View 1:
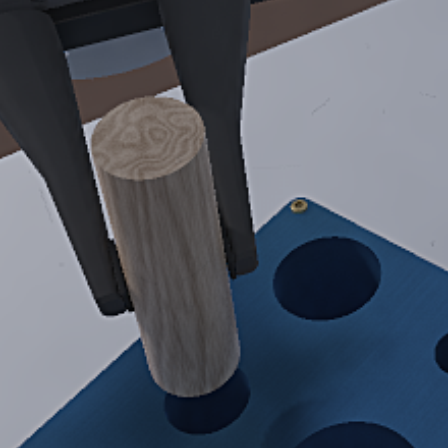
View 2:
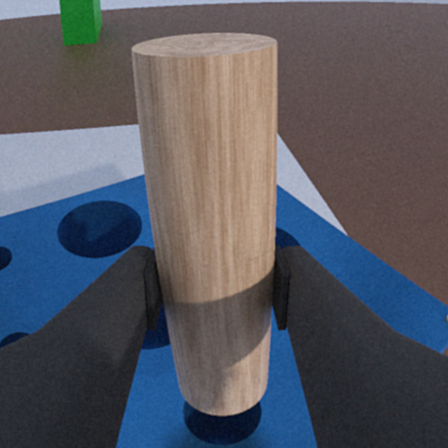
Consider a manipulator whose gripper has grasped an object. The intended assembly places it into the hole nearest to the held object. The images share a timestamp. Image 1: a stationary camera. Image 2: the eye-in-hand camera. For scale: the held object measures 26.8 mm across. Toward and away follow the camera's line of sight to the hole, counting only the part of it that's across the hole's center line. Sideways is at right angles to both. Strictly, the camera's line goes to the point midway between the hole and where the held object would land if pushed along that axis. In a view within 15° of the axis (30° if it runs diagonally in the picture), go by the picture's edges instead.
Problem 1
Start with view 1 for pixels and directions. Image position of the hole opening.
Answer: [207, 397]

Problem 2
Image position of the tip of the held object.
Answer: [195, 356]

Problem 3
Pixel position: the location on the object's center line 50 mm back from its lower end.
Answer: [174, 259]

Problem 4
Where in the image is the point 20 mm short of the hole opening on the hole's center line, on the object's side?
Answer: [195, 358]

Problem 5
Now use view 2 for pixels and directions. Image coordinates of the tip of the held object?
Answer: [223, 379]

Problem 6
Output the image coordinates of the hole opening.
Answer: [222, 411]

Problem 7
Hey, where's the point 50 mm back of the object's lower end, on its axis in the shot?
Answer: [215, 262]

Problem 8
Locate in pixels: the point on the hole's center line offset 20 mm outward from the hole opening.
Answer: [222, 389]

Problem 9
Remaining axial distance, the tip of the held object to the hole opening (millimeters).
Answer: 23.3 mm

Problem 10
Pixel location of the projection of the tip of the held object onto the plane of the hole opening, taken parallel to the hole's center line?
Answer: [222, 406]

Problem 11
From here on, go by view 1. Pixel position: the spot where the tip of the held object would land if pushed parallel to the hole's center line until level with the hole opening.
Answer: [208, 402]

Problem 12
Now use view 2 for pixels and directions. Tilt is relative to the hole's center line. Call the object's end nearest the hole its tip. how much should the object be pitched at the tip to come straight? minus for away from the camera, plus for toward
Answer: -7°

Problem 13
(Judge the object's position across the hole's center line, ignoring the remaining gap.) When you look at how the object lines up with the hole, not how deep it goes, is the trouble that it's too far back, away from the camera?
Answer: Yes

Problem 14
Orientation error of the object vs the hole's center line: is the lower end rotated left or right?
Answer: Right

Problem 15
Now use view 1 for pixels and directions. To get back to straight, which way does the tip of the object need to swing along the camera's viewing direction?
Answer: Toward the camera

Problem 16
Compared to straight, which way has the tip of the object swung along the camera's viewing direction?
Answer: Away from the camera
